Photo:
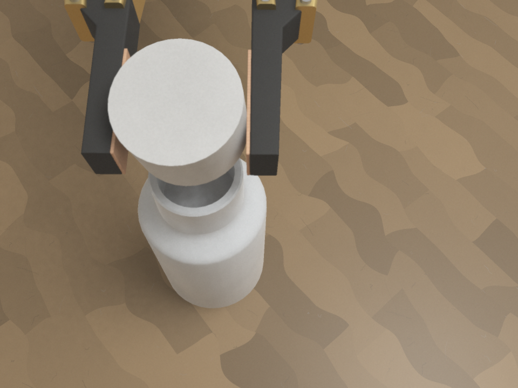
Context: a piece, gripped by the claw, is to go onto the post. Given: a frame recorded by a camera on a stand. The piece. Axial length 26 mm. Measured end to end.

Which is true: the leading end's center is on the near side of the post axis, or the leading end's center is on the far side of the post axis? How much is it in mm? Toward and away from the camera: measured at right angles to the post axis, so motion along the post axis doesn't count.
far side, 5 mm

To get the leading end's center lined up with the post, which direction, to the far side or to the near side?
near side

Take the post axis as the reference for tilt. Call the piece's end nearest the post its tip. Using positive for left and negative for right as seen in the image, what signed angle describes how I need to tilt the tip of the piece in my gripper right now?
6°

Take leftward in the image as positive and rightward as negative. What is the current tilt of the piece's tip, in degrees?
-6°

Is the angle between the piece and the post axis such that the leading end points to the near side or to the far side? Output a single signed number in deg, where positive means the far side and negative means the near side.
12

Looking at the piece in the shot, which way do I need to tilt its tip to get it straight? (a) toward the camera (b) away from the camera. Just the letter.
a
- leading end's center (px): (189, 129)
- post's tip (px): (195, 172)
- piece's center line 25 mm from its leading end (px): (175, 101)
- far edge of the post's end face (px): (187, 134)
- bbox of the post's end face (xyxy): [149, 134, 240, 213]
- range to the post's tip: 20.0 cm
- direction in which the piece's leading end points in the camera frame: [0.04, 0.22, 0.97]
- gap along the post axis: 23 mm
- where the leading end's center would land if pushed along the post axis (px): (196, 161)
